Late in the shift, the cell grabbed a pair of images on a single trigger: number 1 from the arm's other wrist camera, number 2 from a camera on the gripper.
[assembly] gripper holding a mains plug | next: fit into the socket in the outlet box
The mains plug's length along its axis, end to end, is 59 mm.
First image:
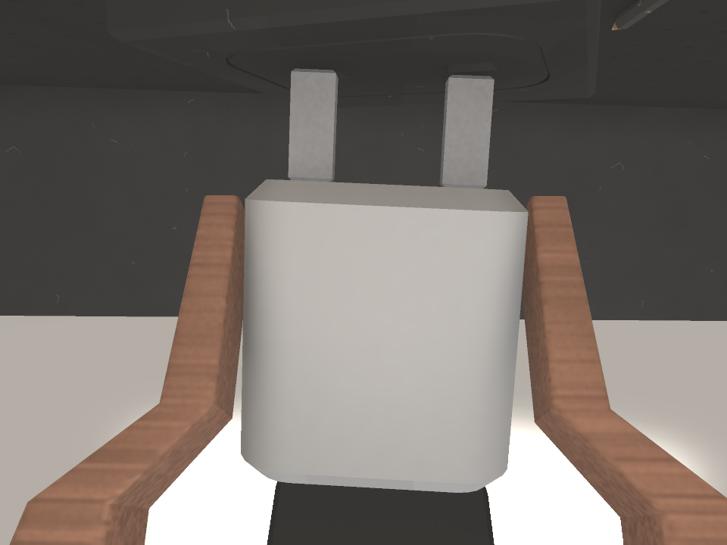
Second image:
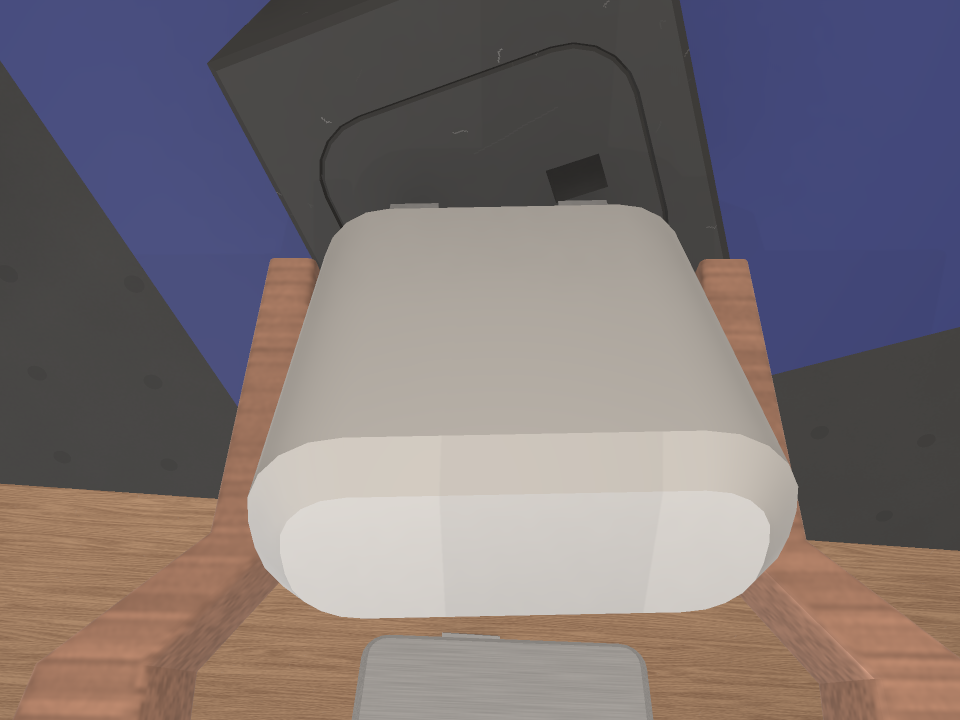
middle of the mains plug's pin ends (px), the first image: (392, 74)
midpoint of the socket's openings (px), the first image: (393, 72)
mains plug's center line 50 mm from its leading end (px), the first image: (375, 410)
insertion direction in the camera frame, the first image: [0.02, -0.99, -0.11]
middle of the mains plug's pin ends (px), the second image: (498, 214)
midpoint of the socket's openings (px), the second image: (496, 204)
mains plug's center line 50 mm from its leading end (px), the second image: (517, 470)
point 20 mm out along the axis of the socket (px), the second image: (498, 281)
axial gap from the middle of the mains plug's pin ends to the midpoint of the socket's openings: 1 mm
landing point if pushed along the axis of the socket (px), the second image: (498, 212)
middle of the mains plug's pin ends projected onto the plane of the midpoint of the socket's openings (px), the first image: (392, 70)

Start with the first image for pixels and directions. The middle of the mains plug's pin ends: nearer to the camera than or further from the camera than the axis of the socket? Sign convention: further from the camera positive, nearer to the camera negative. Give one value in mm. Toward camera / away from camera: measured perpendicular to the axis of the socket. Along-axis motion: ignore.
-1

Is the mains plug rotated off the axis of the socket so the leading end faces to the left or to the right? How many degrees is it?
right, 1 degree

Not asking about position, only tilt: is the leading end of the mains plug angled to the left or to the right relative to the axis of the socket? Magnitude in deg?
right, 1 degree

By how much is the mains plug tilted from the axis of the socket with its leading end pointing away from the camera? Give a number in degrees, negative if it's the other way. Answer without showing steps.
-1

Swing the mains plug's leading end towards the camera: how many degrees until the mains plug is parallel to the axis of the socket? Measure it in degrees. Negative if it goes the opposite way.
-1

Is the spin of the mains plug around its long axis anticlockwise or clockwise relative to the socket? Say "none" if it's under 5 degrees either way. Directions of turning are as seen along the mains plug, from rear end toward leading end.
clockwise

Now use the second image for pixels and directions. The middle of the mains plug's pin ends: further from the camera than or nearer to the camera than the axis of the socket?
further
